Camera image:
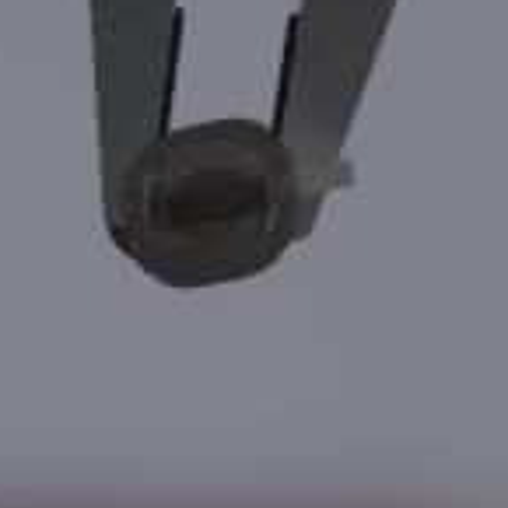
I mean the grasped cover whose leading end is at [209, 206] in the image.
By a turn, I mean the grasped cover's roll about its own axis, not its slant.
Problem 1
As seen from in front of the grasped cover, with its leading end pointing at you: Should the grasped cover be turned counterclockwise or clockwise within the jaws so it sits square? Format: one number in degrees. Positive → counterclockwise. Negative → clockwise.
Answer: -17

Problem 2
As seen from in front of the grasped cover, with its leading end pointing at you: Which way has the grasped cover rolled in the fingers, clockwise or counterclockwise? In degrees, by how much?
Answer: 17° counterclockwise

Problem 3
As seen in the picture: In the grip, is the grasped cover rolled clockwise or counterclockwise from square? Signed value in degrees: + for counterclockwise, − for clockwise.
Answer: 17
